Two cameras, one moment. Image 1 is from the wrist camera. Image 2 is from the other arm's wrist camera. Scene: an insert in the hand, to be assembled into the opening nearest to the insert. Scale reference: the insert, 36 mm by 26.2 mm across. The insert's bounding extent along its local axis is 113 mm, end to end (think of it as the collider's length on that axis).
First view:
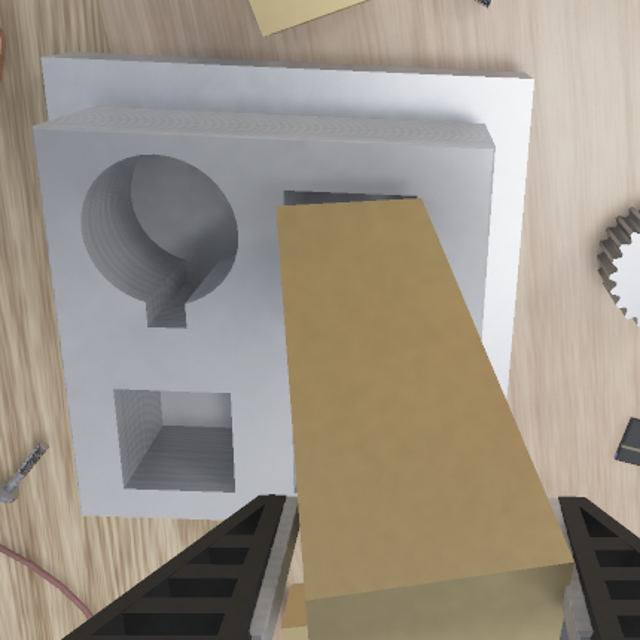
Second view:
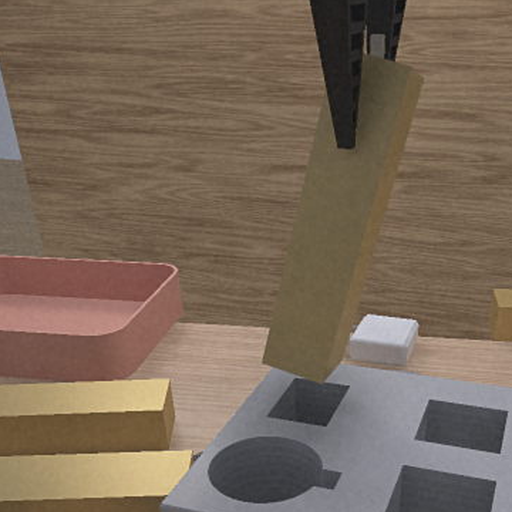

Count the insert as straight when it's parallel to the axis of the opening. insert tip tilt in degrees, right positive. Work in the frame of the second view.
-15
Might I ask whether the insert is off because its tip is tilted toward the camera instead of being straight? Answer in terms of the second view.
Yes
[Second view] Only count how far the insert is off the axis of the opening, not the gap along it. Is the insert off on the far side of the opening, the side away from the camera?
Yes
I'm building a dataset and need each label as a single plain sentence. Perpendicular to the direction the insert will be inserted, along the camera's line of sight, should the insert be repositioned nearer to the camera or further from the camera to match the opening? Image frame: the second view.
It should be repositioned nearer to the camera.
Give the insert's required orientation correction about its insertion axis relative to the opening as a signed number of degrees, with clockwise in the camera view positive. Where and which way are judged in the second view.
2°
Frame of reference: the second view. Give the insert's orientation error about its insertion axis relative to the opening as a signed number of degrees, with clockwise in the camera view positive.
-2°
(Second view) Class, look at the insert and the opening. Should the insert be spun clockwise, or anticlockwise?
clockwise
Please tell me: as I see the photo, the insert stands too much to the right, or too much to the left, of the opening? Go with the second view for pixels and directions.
Too much to the left
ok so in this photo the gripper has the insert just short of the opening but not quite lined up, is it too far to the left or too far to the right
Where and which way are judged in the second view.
too far to the left
